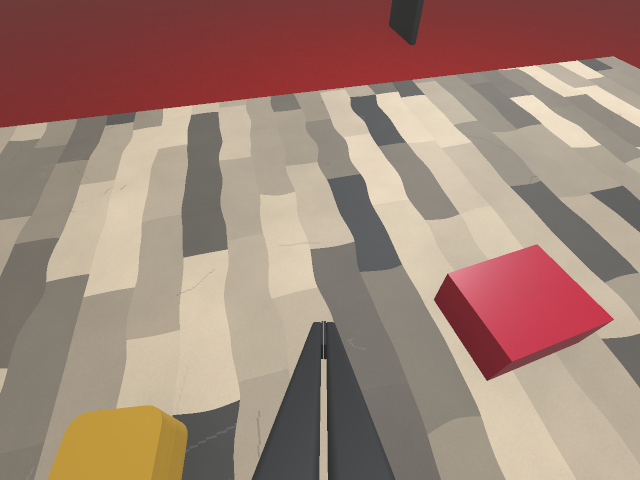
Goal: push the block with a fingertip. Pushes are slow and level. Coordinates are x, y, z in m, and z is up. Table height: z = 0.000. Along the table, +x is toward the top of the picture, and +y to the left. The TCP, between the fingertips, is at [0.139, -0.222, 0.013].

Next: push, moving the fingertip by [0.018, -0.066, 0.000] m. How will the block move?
It slides, and turns clockwise by about 10° (seen from above).
